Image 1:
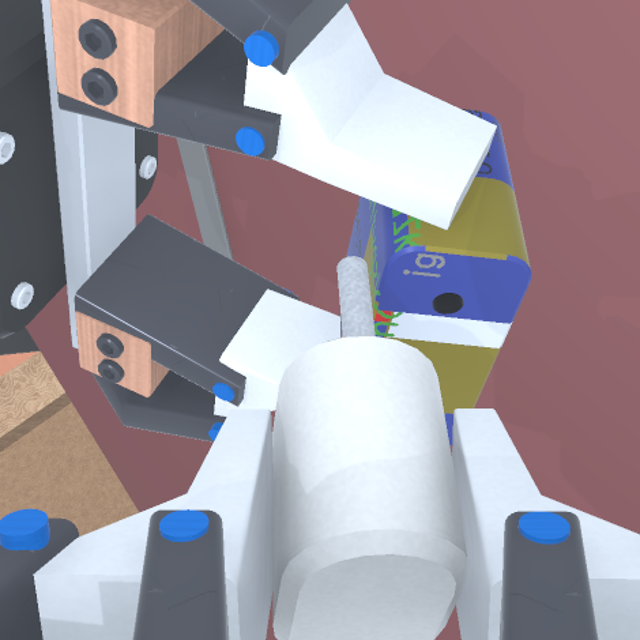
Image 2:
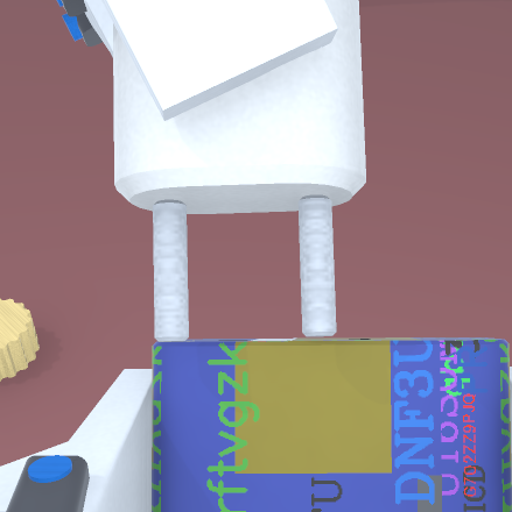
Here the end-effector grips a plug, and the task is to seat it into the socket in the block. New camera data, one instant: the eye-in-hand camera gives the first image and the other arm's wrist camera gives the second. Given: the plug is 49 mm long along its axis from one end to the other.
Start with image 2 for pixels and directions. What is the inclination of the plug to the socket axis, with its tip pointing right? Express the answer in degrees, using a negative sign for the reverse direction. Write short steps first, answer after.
Tip at (245, 338)
30 mm back along its center line: (240, 112)
If it were straight, that would be at (245, 108)
The difference has a component of 5.7 px left
At about 7.64 px/mm, that's 5.7 / 7.64 = 0.7 mm
Its back end leans asin(0.7 / 30) = 1° that way, so its tip points right
So: 1
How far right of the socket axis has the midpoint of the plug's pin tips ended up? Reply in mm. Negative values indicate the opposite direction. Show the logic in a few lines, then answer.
Tip at (245, 338), socket at (297, 339)
Gap along the axis ≈ 0.5 mm
Pushed straight in, it lands at (245, 342)
Its miss has a component of 51.7 px left
Scale that way ≈ 7.23 px/mm
Offset = 51.7 / 7.23 = 7.2 mm
So: -7.2
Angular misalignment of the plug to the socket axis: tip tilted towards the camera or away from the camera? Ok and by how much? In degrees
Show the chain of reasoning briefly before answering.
If it were straight, the plug would be seen about 89° from end-on
It's seen about 92° from end-on
Its back end leans 92 - 89 = 3° away from the camera, so its tip points towards the camera
So: Towards, 3°
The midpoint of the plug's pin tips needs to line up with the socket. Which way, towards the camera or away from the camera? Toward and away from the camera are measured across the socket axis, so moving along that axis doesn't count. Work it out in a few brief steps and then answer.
Image 2: tip at (245, 338), socket at (297, 339)
Image 1: tip at (342, 310), socket at (433, 344)
Let g be the gap along the axis, d the offset away from image 2's camera, and s the offset to the right in image 2
s ≈ -7.1 mm
In image 2 it looks 0.2 mm out along the axis: 1.0 g + 0.02 d = 0.2
In image 1 it looks -13.0 mm across the axis (right is positive): 0.98 d - 0.22 s = -13.0
Solving: g = 0.5 mm, d = -14.9 mm
So: Away
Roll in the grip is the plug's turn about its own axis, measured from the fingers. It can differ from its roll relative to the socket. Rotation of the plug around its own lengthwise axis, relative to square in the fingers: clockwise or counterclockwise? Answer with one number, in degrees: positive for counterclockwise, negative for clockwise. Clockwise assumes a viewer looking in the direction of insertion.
-9
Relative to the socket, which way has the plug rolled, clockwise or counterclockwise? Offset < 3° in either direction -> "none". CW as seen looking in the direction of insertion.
none
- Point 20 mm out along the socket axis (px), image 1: (443, 450)
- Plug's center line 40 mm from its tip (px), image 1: (363, 549)
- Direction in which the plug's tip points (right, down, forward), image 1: [-0.04, -0.72, 0.70]
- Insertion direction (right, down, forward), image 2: [0.01, 1.00, -0.05]
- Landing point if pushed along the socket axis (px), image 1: (342, 308)
